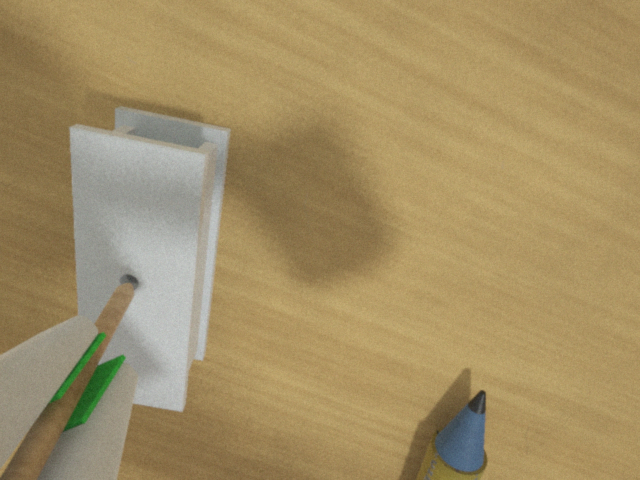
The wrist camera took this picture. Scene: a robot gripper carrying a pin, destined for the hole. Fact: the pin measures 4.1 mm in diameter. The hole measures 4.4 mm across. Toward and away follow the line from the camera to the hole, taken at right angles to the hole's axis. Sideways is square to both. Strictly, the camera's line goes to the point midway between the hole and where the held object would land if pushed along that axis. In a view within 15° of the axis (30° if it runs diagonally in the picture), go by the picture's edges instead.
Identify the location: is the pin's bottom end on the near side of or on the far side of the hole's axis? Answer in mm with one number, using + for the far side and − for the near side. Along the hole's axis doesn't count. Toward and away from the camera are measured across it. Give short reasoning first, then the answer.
Leading end at [128, 286], hole at [129, 282]
Gap along the axis ≈ 2.4 mm
Pushed straight in, it lands at [132, 281]
Its miss has a component of 3.0 px to the near side
Scale that way ≈ 3.55 px/mm
Offset = 3.0 / 3.55 = 0.8 mm
Answer: -0.8
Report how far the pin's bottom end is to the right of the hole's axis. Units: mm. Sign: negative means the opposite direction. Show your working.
Leading end at [128, 286], hole at [129, 282]
Gap along the axis ≈ 2.4 mm
Pushed straight in, it lands at [132, 281]
Its miss has a component of 1.8 px right
Scale that way ≈ 4.54 px/mm
Offset = 1.8 / 4.54 = 0.4 mm
Answer: 0.4
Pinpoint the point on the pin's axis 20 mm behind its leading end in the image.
[95, 344]
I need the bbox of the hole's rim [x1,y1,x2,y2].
[119, 274, 138, 290]
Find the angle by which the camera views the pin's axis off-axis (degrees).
36°
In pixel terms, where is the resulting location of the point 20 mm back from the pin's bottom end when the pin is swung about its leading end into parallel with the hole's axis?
[83, 344]
